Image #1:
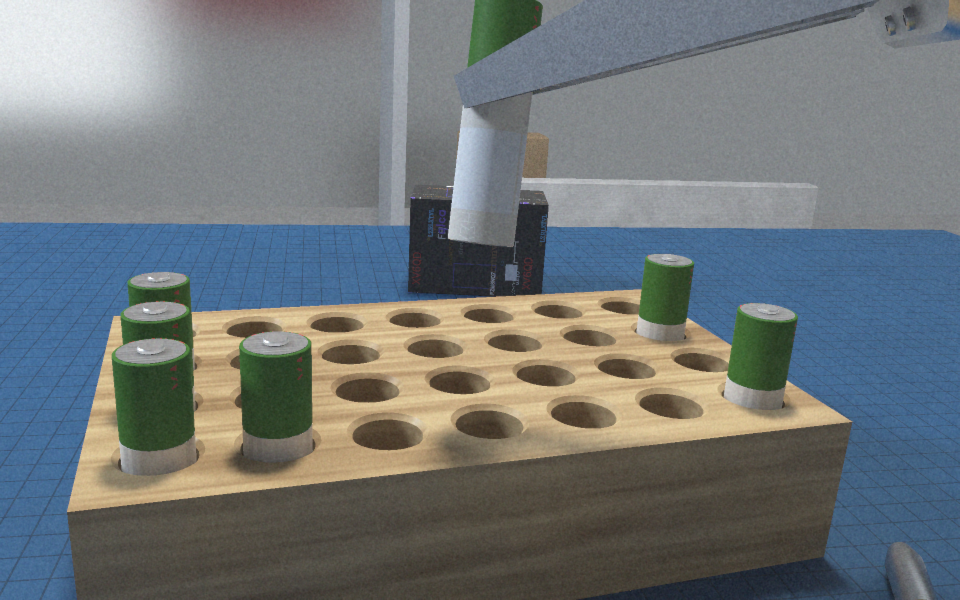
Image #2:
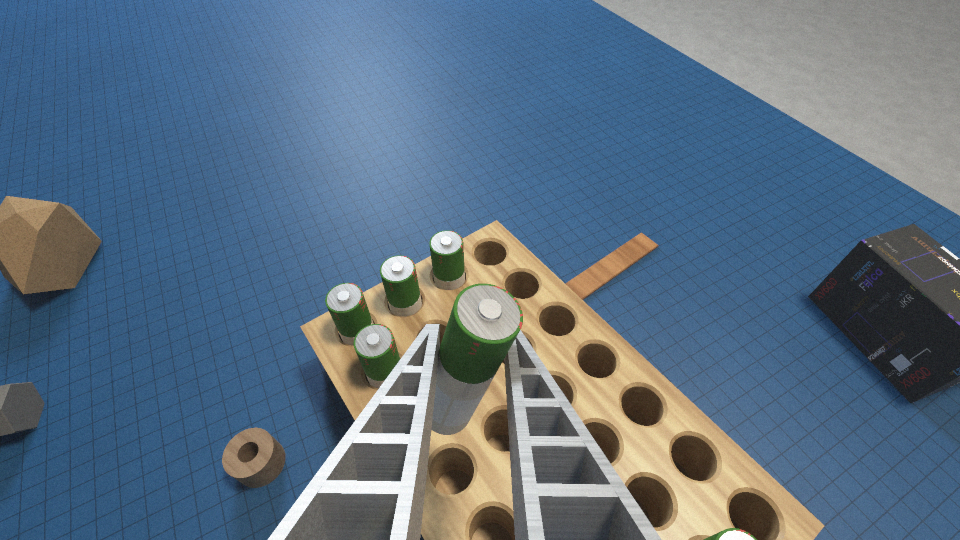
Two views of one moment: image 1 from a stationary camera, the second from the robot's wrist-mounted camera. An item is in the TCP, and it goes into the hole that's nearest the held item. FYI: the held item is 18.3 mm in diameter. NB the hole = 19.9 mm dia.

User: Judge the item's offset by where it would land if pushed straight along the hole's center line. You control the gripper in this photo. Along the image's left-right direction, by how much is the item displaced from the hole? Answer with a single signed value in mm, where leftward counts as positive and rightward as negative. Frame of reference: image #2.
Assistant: -1.9 mm

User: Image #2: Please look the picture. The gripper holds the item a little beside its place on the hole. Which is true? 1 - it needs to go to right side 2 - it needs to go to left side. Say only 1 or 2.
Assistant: 2

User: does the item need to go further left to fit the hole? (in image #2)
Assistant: yes

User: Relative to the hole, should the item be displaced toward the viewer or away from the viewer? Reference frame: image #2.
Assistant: Toward the viewer

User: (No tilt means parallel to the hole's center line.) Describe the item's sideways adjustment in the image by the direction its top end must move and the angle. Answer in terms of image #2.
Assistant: Left, 13°
